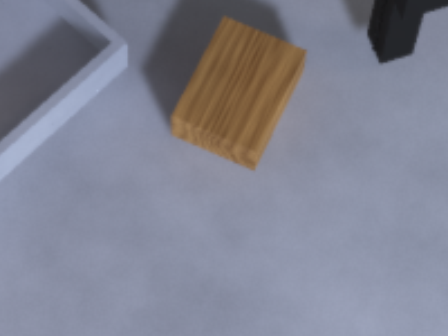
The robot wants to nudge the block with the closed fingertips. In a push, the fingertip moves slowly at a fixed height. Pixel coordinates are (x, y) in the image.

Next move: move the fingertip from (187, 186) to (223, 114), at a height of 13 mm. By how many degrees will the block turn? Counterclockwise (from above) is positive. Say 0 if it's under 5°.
0
